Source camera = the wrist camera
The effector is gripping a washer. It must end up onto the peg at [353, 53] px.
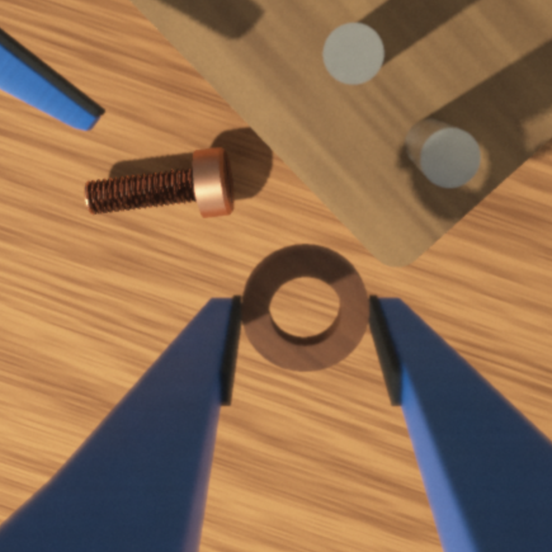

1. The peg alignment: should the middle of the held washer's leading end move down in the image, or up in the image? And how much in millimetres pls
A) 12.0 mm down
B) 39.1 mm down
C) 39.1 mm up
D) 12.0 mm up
C

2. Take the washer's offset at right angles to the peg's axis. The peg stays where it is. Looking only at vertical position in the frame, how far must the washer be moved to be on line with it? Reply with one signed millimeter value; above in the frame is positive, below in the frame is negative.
+39.1 mm

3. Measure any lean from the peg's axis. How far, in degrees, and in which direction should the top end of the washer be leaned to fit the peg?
4° to the left

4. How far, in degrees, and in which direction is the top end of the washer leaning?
4° to the right

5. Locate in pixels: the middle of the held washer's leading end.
[304, 303]

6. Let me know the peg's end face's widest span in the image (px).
62 px

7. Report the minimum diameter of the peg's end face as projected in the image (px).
60 px

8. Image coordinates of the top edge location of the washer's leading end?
[304, 243]

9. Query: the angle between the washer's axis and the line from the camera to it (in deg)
19°

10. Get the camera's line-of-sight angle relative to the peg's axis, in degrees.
2°

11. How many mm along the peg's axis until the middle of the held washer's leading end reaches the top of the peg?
Unclear when looking along the axis: about 0 to 14 mm. A side view would settle it.

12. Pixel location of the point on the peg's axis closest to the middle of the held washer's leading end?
[354, 52]

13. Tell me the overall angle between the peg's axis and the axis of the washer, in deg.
6°

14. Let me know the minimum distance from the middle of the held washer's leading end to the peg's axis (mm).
39.8 mm
